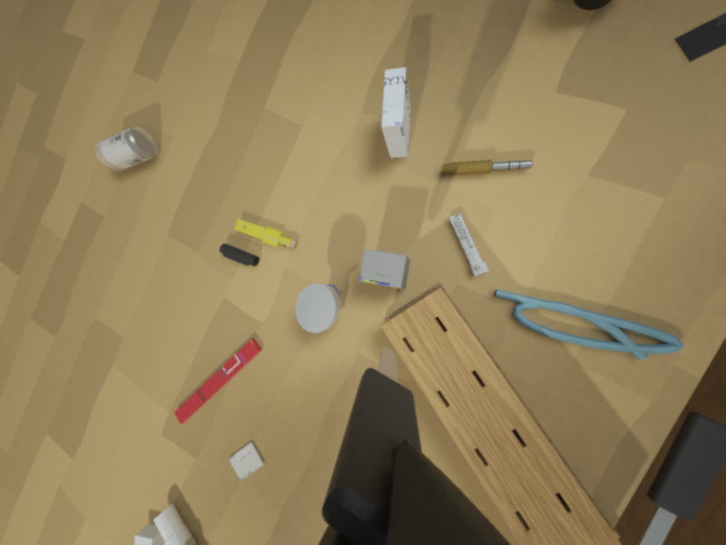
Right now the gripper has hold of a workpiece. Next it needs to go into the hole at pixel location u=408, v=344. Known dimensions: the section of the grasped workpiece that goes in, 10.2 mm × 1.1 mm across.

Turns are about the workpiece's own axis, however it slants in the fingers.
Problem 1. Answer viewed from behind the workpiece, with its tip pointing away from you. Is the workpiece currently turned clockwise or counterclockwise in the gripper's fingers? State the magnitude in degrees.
14° counterclockwise
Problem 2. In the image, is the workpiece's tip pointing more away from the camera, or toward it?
away
